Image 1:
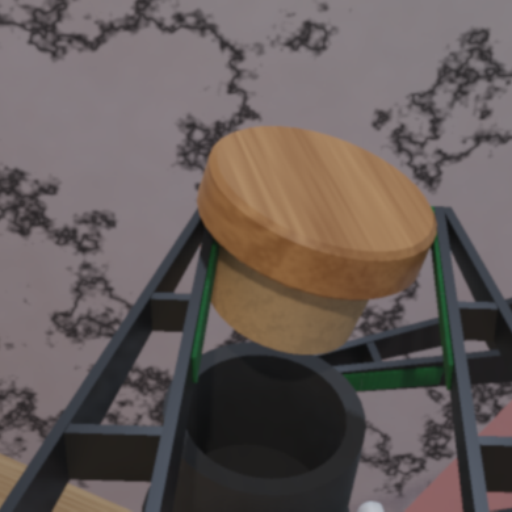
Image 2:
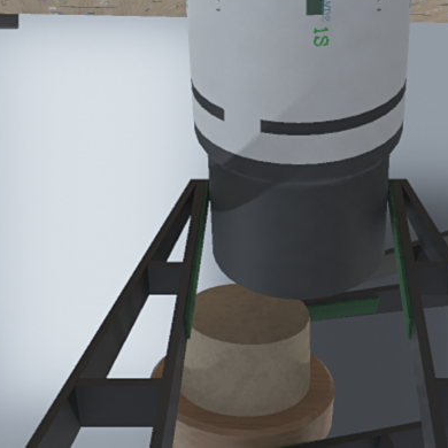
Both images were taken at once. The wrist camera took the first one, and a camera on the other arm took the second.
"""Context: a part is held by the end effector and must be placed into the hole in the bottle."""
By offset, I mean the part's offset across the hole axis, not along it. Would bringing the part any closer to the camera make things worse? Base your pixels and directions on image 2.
Yes
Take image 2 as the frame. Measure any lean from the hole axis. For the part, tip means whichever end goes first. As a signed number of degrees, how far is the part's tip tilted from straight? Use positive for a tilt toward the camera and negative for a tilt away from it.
-11.7°
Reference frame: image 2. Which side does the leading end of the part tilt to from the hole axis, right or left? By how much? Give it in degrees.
Right, 4.3 deg
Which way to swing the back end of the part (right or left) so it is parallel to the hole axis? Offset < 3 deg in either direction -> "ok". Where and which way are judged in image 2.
Right
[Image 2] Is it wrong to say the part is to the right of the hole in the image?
Yes
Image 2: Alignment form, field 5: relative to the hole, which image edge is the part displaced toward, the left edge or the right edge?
Left edge
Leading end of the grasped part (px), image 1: [281, 305]
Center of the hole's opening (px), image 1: [265, 413]
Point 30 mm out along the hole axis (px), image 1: [287, 278]
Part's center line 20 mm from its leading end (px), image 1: [318, 207]
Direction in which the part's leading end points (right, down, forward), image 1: [-0.32, 0.84, 0.43]
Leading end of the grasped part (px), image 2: [246, 312]
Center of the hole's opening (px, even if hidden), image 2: [298, 244]
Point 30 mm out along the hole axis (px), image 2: [298, 357]
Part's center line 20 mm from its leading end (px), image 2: [241, 397]
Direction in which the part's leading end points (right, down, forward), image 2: [0.07, -0.94, -0.33]
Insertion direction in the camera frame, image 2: [0.00, -0.86, -0.51]
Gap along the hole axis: 14 mm
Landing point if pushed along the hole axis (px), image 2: [244, 255]
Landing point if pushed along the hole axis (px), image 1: [271, 366]
